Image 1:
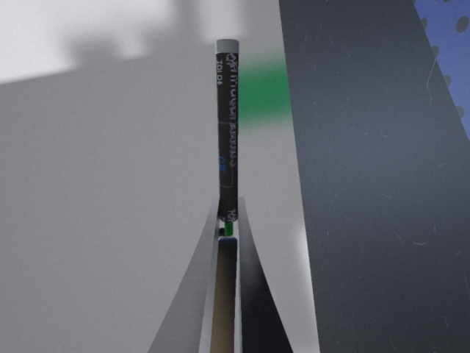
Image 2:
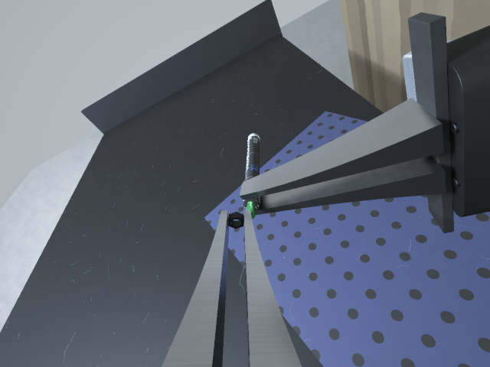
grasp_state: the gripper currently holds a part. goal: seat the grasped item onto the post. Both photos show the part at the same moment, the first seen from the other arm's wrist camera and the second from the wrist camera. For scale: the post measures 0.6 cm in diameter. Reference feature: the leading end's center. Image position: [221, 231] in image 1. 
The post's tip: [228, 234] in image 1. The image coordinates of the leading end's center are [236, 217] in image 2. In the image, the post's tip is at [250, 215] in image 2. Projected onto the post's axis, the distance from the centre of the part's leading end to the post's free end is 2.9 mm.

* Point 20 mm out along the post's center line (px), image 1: [229, 258]
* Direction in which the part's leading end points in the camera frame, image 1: [-0.10, -0.94, -0.32]
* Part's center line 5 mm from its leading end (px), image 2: [236, 223]
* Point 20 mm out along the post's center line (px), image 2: [249, 239]
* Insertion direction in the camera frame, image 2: [0.05, -0.58, 0.81]
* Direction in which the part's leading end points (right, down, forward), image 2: [-0.02, -0.64, 0.76]
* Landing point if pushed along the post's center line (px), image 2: [236, 214]
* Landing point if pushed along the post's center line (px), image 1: [221, 227]

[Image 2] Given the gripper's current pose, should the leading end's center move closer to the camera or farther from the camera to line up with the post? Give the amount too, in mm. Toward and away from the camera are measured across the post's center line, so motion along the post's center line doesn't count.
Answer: Farther, 0.7 mm
